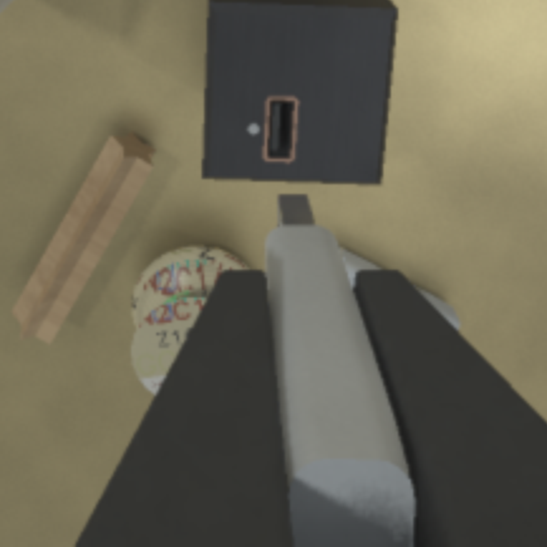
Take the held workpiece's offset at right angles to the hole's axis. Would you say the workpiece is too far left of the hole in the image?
Yes
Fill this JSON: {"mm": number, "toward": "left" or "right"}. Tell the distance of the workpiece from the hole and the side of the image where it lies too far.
{"mm": 1, "toward": "left"}
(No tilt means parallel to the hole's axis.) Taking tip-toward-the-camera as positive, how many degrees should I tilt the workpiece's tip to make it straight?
10.8 degrees
